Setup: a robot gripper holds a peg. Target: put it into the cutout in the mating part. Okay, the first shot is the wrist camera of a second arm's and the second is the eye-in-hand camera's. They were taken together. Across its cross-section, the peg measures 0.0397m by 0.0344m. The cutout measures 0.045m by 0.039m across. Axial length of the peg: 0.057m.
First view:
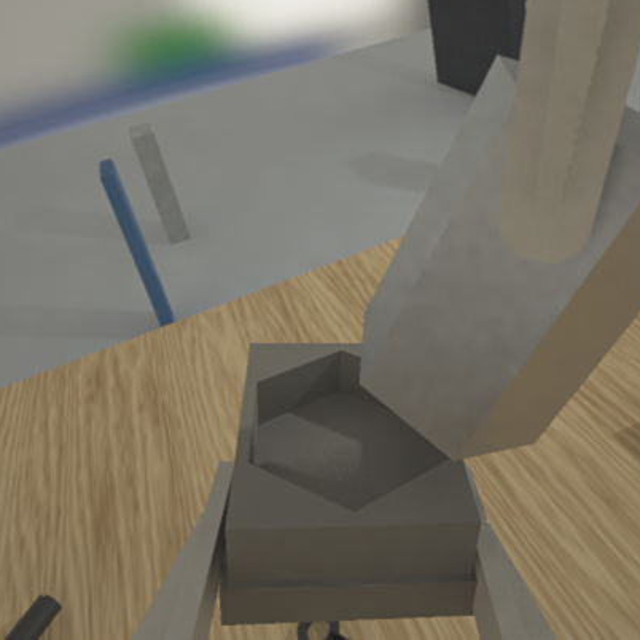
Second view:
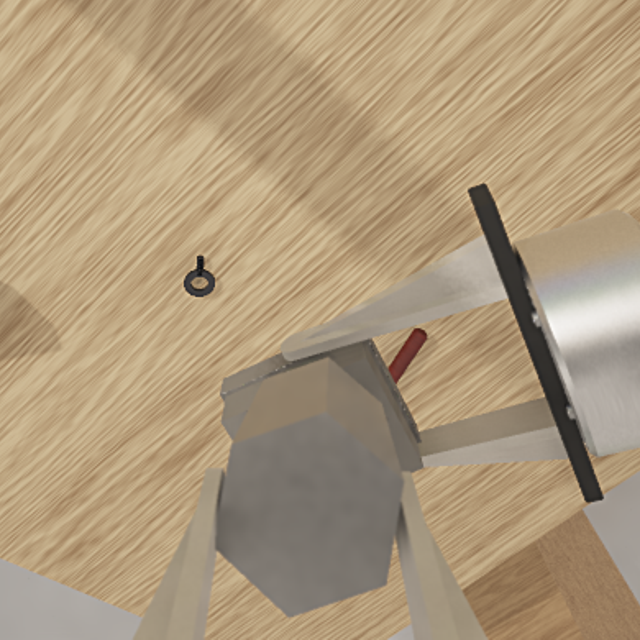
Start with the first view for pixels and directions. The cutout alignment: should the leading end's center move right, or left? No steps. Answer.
Left

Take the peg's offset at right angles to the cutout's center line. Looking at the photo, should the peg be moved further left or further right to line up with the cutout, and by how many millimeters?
Further left, 19 mm

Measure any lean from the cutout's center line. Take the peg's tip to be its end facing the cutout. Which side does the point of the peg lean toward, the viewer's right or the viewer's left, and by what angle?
The viewer's left, 19°

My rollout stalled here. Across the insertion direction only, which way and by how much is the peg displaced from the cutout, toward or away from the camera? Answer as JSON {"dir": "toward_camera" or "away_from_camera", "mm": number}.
{"dir": "toward_camera", "mm": 2}

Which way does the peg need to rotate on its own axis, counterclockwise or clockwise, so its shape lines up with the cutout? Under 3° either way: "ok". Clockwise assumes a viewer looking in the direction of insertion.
Counterclockwise

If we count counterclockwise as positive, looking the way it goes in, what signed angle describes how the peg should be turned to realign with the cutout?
7°
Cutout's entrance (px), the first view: [346, 418]
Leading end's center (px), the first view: [444, 374]
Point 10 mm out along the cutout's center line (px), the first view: [348, 380]
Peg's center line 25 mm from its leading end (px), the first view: [507, 276]
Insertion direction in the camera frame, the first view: [-0.05, 0.91, 0.42]
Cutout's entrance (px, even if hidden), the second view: [323, 445]
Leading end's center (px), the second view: [316, 426]
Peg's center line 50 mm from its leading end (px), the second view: [309, 499]
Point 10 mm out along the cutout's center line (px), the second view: [324, 466]
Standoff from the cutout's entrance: 16 mm
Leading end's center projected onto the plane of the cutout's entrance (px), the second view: [314, 394]
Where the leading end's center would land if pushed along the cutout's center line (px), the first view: [435, 437]

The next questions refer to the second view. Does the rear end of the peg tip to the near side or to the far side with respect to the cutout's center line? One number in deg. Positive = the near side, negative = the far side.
19

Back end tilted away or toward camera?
toward
